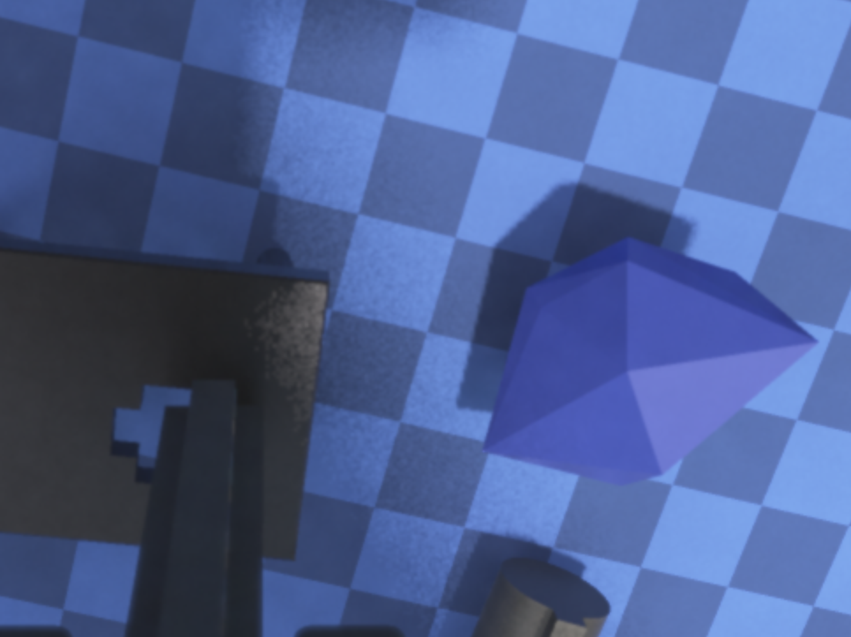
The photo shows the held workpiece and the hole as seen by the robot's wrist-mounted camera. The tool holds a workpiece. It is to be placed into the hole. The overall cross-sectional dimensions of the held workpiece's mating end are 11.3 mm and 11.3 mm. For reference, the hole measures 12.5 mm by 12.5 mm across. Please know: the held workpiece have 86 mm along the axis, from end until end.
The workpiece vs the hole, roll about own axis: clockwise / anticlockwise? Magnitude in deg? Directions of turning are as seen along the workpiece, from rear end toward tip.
5.9 degrees anticlockwise
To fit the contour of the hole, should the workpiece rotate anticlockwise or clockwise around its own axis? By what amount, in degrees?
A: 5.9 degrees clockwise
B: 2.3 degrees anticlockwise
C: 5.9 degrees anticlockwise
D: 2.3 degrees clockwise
A
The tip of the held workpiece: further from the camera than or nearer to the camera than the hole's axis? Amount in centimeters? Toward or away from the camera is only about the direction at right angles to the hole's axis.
0.4 cm nearer
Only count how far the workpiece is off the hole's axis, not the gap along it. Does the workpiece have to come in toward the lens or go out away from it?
out
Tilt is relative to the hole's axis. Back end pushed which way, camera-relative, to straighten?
Toward the camera.
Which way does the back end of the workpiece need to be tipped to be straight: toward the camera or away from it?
The back end needs to be tipped toward the camera.
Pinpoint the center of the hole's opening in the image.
(163, 436)
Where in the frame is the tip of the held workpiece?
(214, 422)
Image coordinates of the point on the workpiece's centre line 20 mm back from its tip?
(207, 501)
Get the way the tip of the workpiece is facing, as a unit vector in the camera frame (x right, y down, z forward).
[0.01, -0.41, 0.91]
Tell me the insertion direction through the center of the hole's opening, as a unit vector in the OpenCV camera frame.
[0.00, -0.35, 0.94]
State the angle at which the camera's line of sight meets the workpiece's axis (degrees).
23.8
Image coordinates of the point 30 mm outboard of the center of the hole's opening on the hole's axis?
(143, 544)
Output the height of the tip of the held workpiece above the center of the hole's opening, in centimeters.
0.4
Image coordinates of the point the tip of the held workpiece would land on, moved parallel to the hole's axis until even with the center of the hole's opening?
(215, 412)
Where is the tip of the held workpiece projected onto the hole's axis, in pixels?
(161, 447)
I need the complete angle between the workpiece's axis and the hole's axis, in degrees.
3.7
